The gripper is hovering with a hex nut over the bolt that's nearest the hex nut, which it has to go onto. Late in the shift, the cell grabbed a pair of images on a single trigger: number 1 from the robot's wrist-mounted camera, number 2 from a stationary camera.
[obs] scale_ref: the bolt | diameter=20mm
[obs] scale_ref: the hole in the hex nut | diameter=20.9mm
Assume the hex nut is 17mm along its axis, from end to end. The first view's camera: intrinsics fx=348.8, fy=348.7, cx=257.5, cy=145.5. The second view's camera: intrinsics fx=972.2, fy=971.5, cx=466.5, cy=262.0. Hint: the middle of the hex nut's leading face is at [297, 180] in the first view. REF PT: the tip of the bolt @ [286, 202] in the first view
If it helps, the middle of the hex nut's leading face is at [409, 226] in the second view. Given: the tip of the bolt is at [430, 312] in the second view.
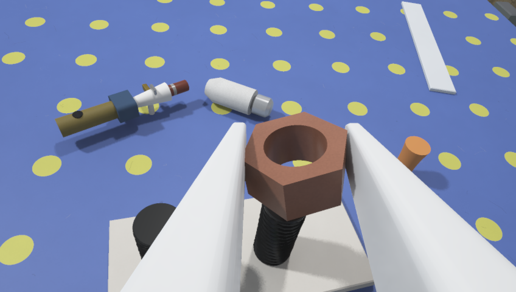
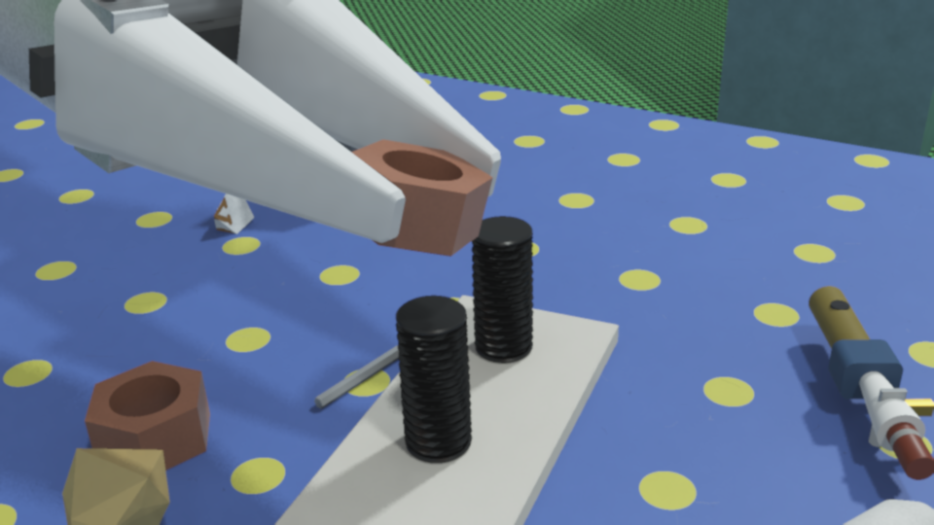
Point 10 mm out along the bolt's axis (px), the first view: [290, 189]
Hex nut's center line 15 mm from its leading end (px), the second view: [421, 172]
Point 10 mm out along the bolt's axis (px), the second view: [428, 280]
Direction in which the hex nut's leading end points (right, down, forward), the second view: [-0.22, 0.89, 0.39]
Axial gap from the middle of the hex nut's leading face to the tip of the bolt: 24.3 mm
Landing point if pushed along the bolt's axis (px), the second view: [414, 305]
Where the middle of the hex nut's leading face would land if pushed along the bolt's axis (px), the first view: [286, 214]
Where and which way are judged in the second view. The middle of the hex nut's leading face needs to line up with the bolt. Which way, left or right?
Right
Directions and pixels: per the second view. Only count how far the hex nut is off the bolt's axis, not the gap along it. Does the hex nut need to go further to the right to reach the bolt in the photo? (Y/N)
Y
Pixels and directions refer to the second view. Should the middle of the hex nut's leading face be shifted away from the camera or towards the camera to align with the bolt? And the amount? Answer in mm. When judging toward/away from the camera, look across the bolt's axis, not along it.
Towards, 3.9 mm
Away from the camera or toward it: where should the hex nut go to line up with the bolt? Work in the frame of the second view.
Toward it
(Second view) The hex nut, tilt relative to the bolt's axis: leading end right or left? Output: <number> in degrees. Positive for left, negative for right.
15
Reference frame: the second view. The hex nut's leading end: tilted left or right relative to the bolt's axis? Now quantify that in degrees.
Left, 15 deg
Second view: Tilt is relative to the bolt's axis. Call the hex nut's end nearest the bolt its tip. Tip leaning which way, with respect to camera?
Toward the camera.
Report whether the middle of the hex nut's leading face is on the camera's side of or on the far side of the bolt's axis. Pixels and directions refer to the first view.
Camera's side
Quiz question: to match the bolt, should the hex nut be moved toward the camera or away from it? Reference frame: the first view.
Away from it
